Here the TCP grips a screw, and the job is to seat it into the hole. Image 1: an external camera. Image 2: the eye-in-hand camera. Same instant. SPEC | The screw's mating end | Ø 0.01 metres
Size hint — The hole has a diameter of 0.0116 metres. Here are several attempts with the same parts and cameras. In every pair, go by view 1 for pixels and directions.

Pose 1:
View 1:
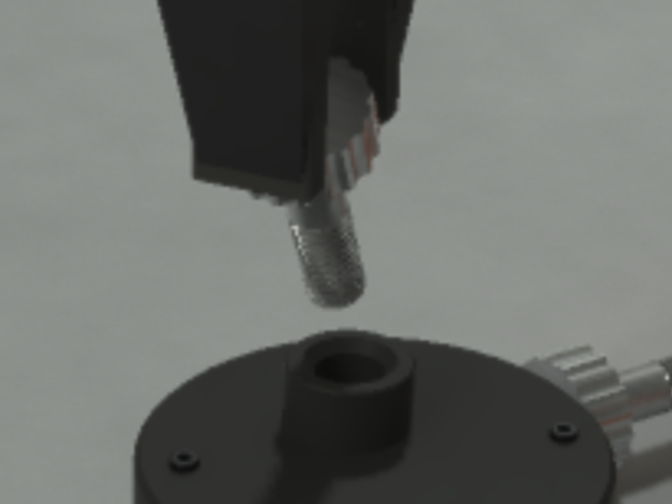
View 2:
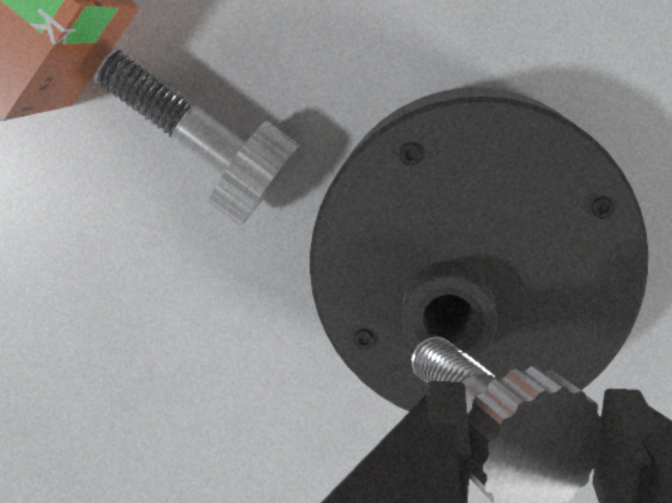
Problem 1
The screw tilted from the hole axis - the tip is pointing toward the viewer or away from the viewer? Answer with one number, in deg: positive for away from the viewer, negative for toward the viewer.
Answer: 24

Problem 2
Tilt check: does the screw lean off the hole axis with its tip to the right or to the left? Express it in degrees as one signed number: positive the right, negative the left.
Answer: 10
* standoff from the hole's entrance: 10.7 mm

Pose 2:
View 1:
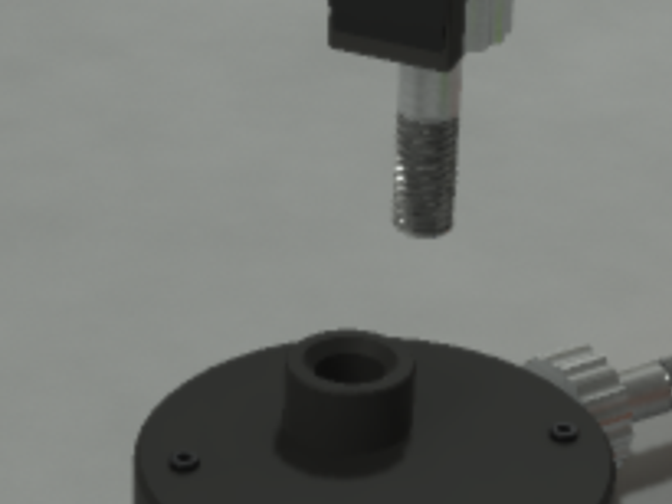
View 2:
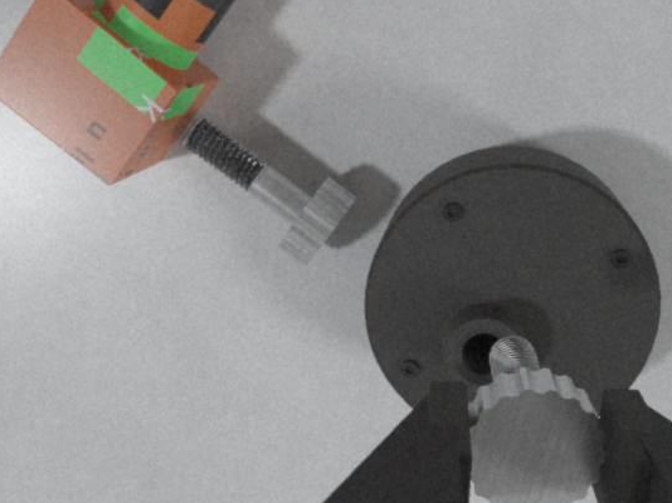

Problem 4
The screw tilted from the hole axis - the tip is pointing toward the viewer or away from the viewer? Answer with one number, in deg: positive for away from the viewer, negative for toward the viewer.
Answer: 3

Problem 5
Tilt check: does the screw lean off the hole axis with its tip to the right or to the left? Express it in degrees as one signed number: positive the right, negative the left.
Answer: 0
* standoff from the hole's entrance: 30.1 mm

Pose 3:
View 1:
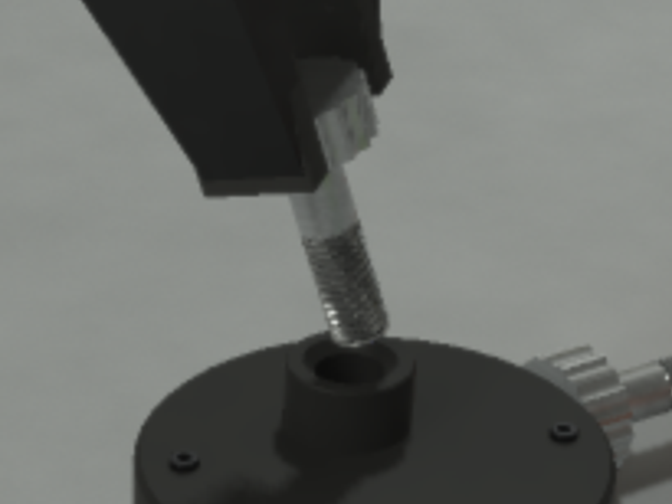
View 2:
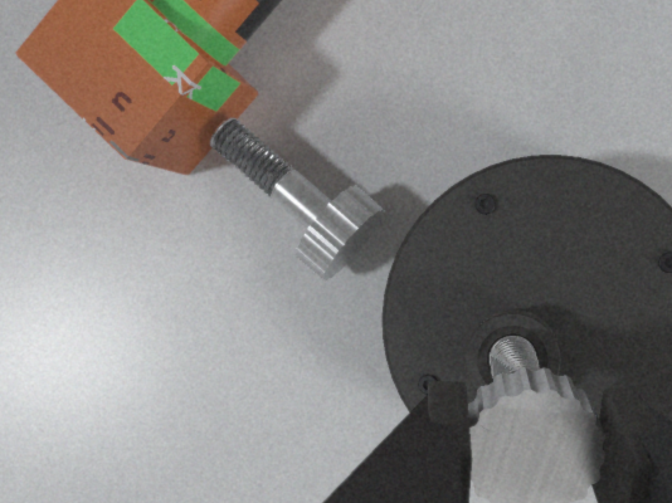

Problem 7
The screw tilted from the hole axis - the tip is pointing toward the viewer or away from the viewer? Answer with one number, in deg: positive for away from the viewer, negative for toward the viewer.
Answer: 2

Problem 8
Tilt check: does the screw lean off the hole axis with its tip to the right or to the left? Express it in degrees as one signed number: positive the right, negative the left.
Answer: 17
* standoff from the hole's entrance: 5.6 mm

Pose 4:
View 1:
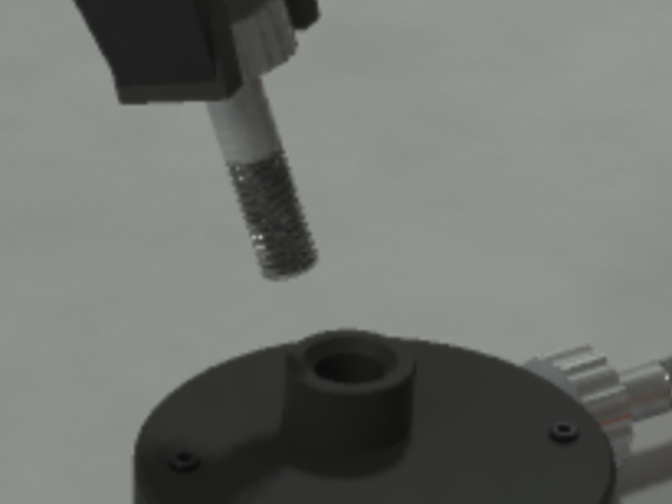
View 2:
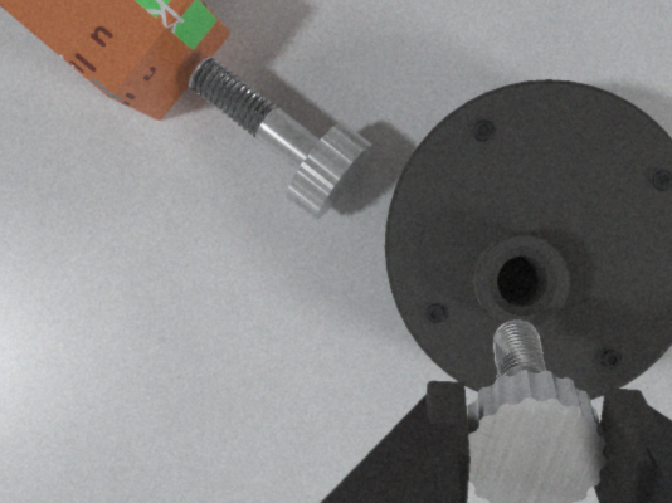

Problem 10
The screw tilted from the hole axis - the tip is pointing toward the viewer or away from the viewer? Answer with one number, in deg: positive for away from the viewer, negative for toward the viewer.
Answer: -8

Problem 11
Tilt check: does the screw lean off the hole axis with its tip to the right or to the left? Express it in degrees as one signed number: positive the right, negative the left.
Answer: 19
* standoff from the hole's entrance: 13.0 mm

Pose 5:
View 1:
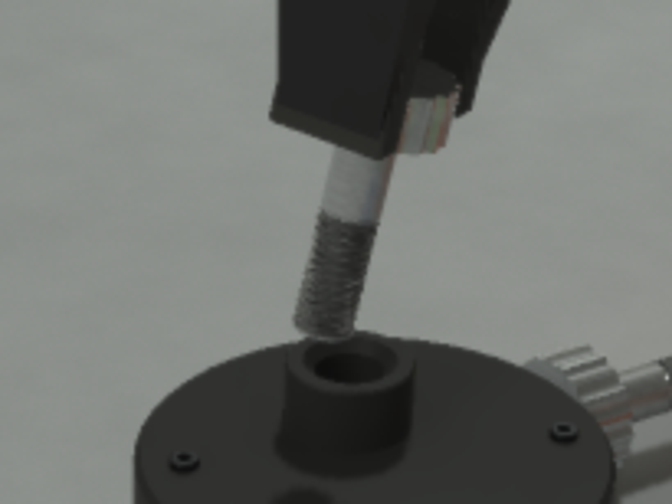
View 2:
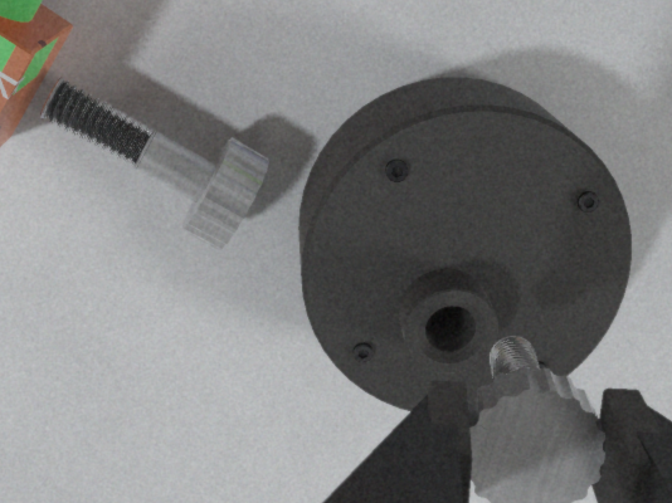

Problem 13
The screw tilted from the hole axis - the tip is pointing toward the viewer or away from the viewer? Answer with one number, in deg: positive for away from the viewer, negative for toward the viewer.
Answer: -6

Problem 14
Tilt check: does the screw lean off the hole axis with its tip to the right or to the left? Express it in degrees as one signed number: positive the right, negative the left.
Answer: -10
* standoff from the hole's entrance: 11.0 mm
